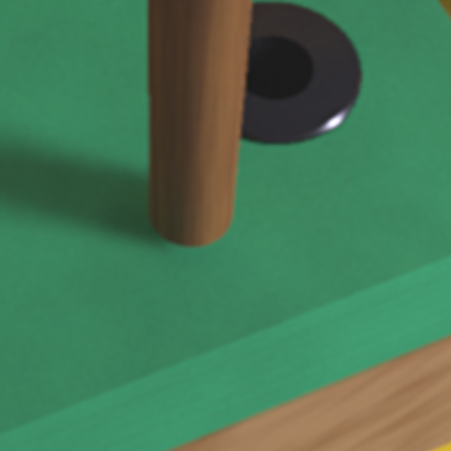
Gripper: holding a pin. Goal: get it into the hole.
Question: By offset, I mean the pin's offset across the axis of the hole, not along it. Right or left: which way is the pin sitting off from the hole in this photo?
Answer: left
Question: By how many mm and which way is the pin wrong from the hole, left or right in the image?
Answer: 10 mm left
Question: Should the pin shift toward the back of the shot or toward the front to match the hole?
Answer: Toward the back
